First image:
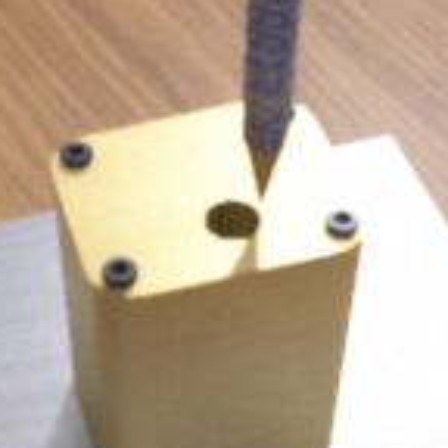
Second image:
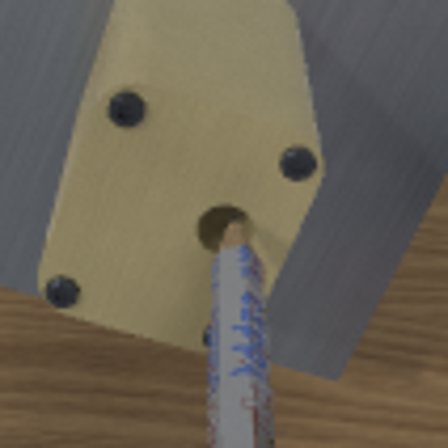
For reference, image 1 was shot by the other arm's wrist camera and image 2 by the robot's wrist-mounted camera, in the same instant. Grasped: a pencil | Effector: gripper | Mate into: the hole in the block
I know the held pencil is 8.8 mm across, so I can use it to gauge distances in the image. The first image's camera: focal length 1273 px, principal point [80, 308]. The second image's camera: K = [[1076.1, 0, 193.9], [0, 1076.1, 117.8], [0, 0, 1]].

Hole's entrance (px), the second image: [225, 230]
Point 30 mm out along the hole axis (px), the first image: [238, 90]
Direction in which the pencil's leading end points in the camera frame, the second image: [0.02, -0.46, 0.89]

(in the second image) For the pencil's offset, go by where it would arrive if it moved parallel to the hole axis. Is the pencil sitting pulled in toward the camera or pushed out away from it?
Pulled in toward the camera, 5 mm.

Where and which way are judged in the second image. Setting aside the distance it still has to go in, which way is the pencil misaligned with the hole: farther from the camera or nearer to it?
Nearer
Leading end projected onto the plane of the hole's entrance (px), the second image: [234, 207]

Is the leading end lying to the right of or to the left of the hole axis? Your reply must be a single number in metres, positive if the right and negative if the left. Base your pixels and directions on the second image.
0.002

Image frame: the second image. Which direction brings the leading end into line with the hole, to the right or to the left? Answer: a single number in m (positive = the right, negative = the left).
-0.002
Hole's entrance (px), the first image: [232, 220]
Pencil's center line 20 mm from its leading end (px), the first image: [266, 115]
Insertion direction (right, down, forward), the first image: [0.06, 0.65, 0.76]
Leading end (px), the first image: [261, 201]
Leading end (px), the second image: [235, 216]
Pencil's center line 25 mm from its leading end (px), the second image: [237, 301]
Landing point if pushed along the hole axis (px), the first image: [260, 213]
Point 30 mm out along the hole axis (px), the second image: [227, 333]
